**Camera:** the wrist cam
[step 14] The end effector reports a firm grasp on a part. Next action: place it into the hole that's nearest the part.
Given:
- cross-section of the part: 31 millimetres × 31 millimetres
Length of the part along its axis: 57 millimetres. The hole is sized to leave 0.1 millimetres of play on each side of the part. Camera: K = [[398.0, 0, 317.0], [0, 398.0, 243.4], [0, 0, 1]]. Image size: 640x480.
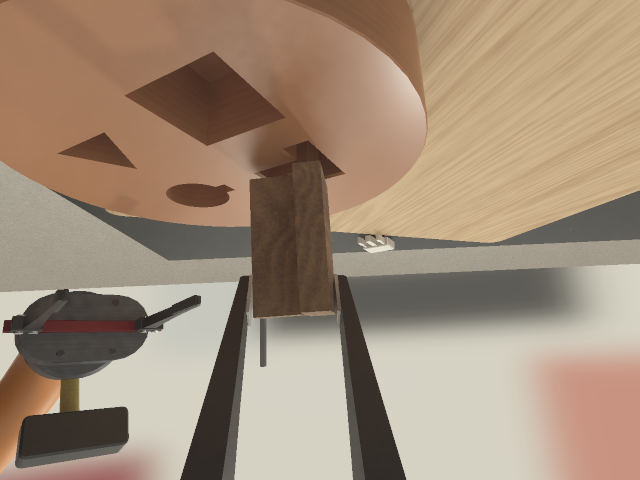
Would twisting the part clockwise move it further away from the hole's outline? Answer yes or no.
Yes

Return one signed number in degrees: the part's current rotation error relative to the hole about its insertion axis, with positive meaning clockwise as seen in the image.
21.5

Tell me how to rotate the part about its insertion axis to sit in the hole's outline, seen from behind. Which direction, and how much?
Counterclockwise, 21.5 degrees

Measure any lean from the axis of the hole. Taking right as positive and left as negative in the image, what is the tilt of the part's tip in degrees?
-1.6°

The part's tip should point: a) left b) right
b

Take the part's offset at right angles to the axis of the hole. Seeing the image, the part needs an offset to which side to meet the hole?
The right

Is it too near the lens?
No

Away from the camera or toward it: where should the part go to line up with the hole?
Toward it

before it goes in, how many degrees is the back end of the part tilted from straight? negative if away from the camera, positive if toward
-2.8°

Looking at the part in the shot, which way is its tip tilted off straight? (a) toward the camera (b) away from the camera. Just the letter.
a

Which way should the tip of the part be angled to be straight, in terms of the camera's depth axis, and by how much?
Away from the camera, 2.8°
